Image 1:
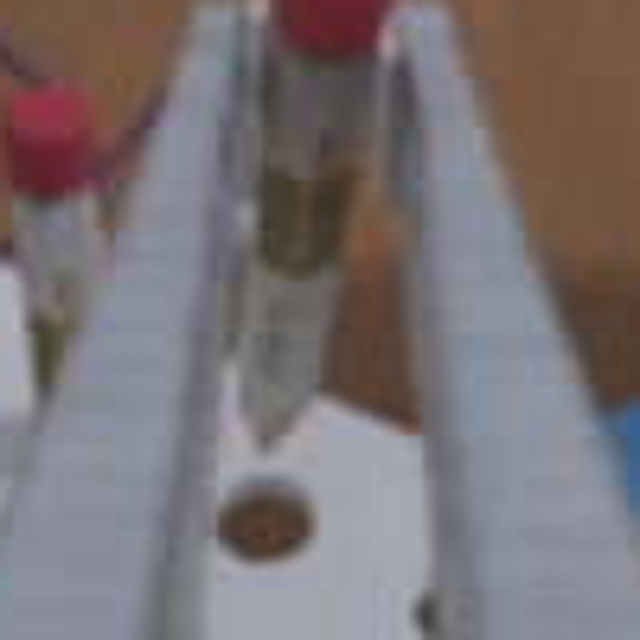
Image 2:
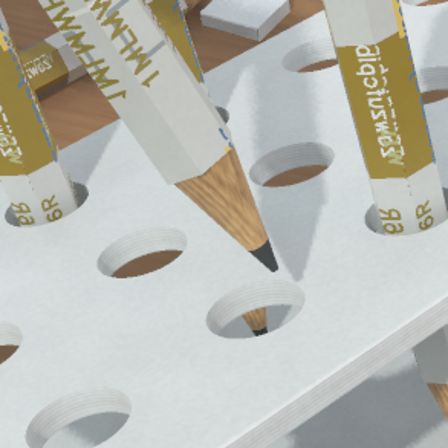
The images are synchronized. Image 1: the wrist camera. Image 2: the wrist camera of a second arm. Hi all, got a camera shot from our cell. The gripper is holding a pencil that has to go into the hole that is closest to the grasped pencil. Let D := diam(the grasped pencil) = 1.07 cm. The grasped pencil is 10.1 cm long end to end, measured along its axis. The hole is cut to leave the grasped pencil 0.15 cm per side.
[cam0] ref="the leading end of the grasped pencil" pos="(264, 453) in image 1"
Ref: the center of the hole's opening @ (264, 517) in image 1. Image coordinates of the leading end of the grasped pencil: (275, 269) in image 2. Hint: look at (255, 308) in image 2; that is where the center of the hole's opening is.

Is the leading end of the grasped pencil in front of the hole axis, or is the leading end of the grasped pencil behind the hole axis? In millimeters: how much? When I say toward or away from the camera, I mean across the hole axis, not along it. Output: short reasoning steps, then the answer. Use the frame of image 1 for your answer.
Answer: Image 1: leading end at (264, 453), hole at (264, 517)
Image 2: leading end at (275, 269), hole at (255, 308)
Let g be the gap along the axis, d the offset away from image 1's camera, and s the offset to the right in image 1
s ≈ 0.2 mm
In image 1 it looks 7.7 mm out along the axis: 0.61 g + 0.79 d = 7.7
In image 2 it looks 4.0 mm out along the axis: 0.86 g - 0.27 d - 0.42 s = 4.0
Solving: g = 6.3 mm, d = 4.9 mm
Final answer: 4.9 mm behind
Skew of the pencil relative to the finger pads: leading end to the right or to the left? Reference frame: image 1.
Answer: left
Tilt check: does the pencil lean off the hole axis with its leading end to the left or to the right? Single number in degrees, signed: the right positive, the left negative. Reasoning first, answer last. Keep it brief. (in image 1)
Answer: Leading end at (264, 453)
50 mm back along its center line: (294, 250)
If it were straight, that would be at (257, 156)
The difference has a component of 34.2 px to the right
At about 9.12 px/mm, that's 34.2 / 9.12 = 3.8 mm
Its back end leans asin(3.8 / 50) = 4° that way, so its leading end points to the left
Final answer: -4
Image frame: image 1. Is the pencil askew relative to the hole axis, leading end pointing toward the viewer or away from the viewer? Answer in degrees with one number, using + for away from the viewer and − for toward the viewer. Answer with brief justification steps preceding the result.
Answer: Leading end at (264, 453)
50 mm back along its center line: (294, 250)
If it were straight, that would be at (257, 156)
The difference has a component of 82.0 px toward the viewer
At about 6.33 px/mm, that's 82.0 / 6.33 = 13.0 mm
Its back end leans asin(13.0 / 50) = 15° that way, so its leading end points away from the viewer
Final answer: 15
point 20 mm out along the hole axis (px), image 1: (261, 410)
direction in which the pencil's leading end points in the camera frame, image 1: [-0.09, 0.67, 0.74]
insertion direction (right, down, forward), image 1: [0.00, 0.84, 0.54]
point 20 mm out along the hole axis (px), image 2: (209, 174)
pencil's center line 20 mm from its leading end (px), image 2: (188, 141)
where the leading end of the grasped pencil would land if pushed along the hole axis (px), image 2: (288, 309)
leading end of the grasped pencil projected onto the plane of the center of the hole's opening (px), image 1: (265, 485)
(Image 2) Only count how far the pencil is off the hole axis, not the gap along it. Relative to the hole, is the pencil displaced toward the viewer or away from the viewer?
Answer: Toward the viewer
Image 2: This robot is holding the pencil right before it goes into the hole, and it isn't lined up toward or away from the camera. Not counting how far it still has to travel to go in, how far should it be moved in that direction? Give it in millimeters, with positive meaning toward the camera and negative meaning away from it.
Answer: -2.7 mm
